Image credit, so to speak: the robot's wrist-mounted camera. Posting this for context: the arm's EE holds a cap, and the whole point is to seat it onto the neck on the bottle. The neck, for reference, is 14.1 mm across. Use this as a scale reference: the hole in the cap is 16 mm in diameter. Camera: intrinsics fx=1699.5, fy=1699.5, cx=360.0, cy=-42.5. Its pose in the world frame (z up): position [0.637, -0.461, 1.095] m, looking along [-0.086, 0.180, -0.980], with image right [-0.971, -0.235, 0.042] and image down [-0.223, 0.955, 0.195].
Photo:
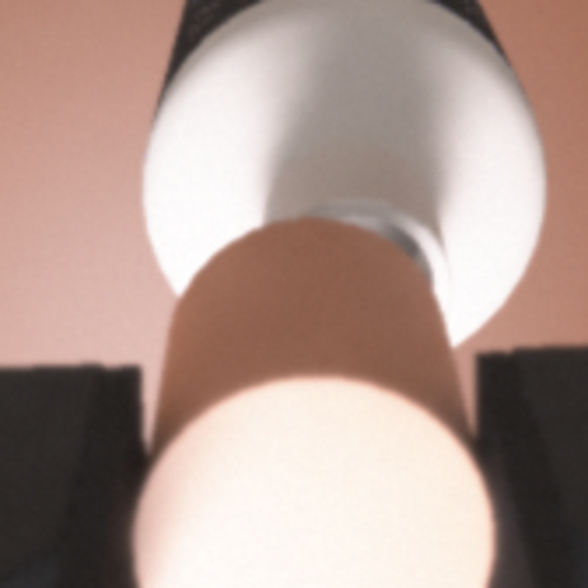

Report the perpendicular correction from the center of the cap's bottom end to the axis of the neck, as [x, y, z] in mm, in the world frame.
[-3.7, 0.0, 0.0]

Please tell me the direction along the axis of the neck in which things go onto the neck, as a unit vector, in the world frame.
[0.00, 0.00, -1.00]

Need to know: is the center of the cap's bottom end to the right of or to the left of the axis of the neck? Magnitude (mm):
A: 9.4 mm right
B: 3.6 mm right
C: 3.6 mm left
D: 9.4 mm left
C

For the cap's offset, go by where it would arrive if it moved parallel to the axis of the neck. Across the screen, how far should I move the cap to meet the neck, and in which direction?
3.6 mm to the right

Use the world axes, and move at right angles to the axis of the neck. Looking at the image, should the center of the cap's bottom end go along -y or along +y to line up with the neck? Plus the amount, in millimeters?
0.0 mm

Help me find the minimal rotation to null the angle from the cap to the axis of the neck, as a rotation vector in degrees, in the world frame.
[0, 0, 0]

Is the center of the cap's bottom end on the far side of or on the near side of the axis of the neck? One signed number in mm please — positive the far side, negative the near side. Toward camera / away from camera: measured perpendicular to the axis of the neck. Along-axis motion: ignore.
-1.1

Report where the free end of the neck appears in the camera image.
[356, 291]

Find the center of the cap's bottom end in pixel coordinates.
[308, 349]

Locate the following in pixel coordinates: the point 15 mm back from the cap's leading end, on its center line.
[311, 460]

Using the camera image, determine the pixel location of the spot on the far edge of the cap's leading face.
[317, 479]

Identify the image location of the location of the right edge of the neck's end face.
[453, 284]

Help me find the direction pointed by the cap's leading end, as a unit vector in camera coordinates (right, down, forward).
[-0.04, -0.19, 0.98]

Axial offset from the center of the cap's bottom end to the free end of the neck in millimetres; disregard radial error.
11.9 mm

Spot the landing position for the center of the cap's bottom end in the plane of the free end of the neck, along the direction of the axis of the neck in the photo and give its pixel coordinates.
[306, 280]

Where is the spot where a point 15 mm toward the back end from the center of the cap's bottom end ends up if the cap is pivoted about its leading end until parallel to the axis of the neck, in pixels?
[311, 460]
